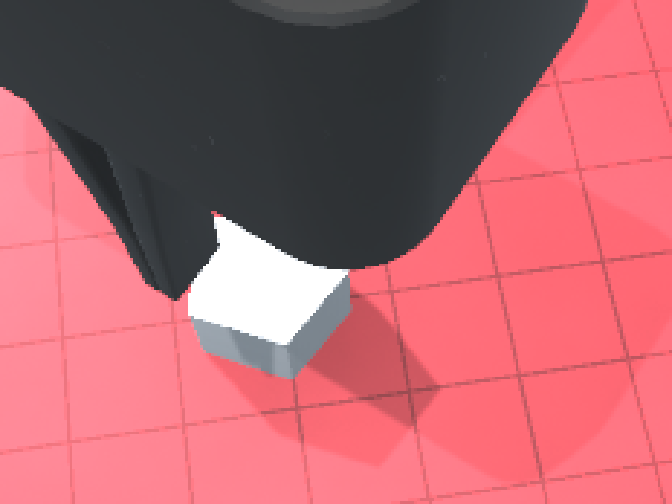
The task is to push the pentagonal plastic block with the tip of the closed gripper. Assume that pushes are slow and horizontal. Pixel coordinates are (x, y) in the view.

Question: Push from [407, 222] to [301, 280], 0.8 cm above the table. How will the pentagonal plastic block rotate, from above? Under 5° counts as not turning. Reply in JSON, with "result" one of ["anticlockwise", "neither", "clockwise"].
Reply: {"result": "neither"}
